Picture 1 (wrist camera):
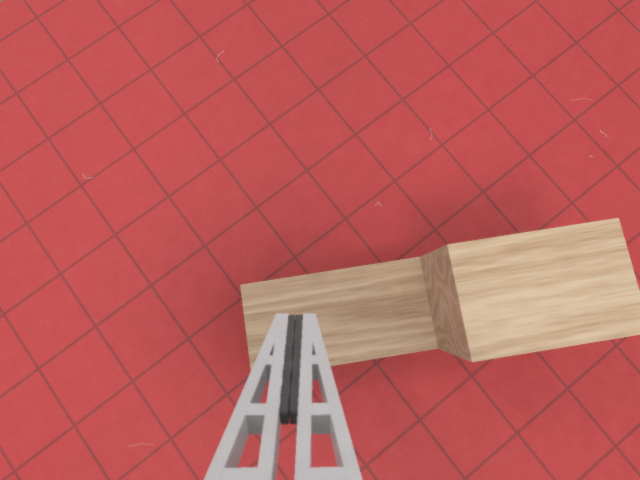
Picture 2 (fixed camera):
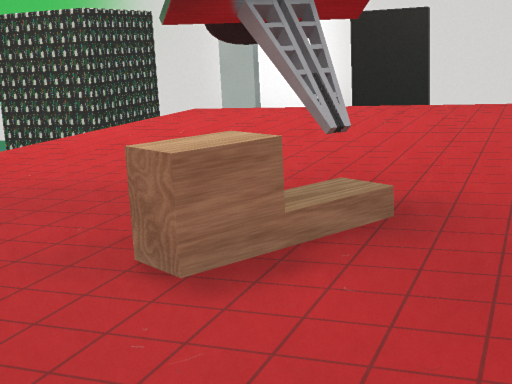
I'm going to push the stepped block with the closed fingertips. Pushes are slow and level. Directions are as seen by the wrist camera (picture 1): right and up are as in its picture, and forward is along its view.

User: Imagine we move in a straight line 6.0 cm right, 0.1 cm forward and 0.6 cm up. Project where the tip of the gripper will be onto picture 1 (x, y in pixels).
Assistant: (486, 299)

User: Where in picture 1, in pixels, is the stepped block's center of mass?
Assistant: (454, 298)

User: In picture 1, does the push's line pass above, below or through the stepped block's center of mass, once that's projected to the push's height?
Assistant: Through it

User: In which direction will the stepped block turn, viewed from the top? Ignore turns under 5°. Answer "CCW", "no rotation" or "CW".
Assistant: no rotation

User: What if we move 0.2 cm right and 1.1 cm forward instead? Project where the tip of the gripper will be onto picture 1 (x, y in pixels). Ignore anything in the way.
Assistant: (304, 313)

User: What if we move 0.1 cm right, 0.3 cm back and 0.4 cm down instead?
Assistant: (298, 334)
